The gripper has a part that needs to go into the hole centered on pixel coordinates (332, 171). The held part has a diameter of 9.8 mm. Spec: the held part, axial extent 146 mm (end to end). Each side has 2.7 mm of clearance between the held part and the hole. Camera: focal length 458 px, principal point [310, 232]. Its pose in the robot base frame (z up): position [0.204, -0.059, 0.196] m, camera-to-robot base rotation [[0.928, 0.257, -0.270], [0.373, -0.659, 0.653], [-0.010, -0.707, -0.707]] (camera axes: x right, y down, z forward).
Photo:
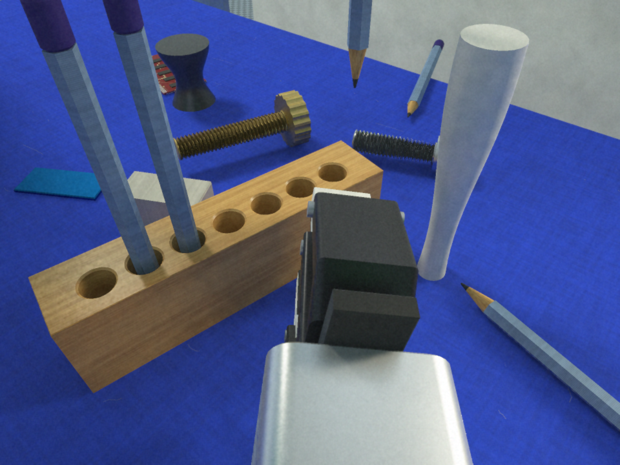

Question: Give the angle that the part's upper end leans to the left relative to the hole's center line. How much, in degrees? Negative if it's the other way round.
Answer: 0
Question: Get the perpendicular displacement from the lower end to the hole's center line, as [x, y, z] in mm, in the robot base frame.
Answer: [-7.6, -5.8, 0.0]
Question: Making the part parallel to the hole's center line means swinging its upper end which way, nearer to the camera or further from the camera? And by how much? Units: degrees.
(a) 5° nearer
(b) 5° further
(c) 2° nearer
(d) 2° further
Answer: c
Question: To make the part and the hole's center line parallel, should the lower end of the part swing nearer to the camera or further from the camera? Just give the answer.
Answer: further
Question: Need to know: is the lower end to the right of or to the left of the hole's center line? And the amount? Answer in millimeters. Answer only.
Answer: 8.9 mm right
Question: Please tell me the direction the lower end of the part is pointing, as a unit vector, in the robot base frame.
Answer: [0.01, -0.04, -1.00]
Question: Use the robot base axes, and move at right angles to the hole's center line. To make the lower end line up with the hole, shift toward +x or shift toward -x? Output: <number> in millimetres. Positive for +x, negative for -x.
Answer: -7.6
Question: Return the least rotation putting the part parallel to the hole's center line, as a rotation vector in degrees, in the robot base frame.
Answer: [2, 0, 0]
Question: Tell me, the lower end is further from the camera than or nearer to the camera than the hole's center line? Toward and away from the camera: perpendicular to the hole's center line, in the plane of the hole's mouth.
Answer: further
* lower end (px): [354, 87]
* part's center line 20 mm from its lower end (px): [357, 43]
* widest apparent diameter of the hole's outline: 29 px
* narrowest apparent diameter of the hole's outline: 18 px
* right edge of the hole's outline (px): [347, 172]
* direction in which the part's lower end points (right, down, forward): [0.00, 0.73, 0.68]
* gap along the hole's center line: 46.4 mm
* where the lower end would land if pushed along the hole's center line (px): [349, 168]
